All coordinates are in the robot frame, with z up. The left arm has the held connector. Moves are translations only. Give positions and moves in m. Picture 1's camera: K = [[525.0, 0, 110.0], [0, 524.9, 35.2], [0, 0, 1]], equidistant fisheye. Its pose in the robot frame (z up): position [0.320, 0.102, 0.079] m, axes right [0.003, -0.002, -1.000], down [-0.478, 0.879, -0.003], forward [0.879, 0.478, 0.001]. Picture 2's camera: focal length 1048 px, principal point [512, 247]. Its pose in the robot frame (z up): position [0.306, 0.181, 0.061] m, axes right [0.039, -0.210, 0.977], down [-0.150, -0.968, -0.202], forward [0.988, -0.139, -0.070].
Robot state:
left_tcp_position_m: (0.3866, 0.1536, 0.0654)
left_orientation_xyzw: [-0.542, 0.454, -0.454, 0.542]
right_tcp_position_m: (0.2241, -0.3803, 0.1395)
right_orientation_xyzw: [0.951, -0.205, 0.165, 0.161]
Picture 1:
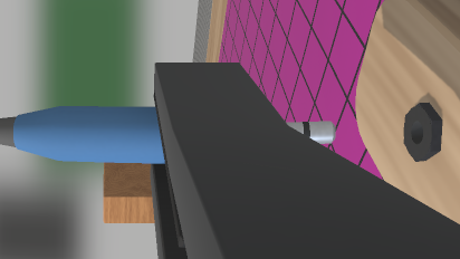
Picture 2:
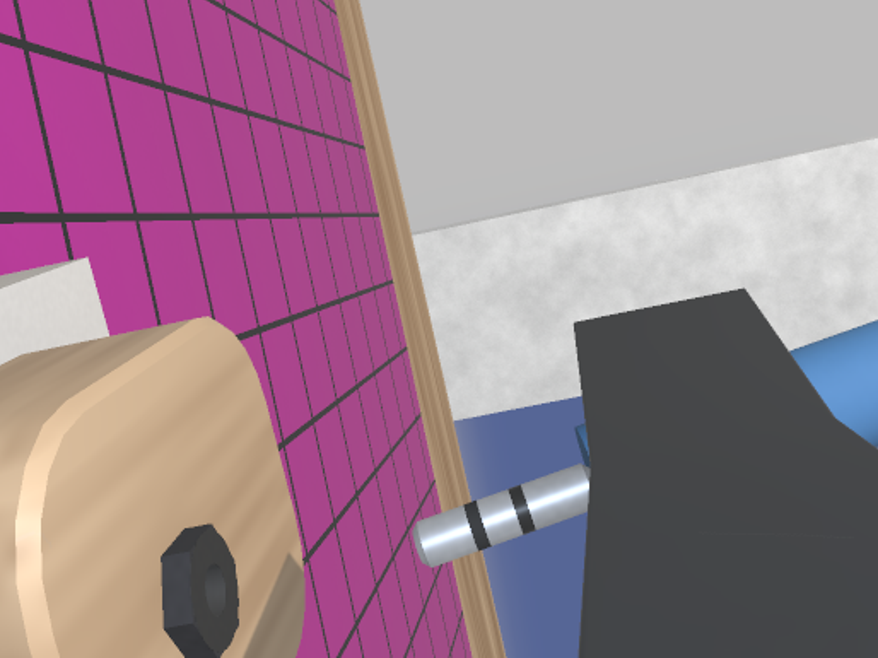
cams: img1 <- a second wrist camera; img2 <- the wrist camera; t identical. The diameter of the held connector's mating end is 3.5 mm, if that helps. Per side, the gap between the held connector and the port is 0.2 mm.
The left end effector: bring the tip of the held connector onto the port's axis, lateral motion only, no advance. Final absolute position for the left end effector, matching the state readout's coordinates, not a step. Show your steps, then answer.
Now at (0.3866, 0.1536, 0.0654)
Move by (-0.0013, 0.0002, 0.0000)
x: 0.3866 - 0.0013 = 0.3853
y: 0.1536 + 0.0002 = 0.1538
z: 0.0654 + 0.0000 = 0.0654
=> (0.3853, 0.1538, 0.0654)

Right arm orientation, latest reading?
[0.951, -0.205, 0.165, 0.161]

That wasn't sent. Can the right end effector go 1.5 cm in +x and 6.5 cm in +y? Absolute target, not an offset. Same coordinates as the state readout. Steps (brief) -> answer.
Now at (0.2241, -0.3803, 0.1395)
Move by (0.0150, 0.0650, 0.0000)
x: 0.2241 + 0.0150 = 0.2391
y: -0.3803 + 0.0650 = -0.3153
z: 0.1395 + 0.0000 = 0.1395
=> (0.2391, -0.3153, 0.1395)
